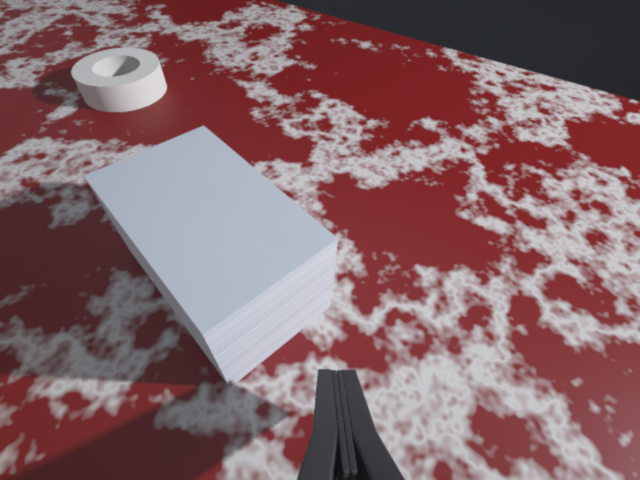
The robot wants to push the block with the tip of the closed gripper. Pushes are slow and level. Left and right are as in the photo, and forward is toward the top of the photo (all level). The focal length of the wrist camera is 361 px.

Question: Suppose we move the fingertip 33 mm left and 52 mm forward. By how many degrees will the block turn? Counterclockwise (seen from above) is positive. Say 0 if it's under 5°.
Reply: 10

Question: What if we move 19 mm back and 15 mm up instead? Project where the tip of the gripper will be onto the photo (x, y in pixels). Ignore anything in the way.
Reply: (341, 442)

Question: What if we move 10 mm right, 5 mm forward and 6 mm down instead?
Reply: (362, 381)

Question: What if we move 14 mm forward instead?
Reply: (335, 348)
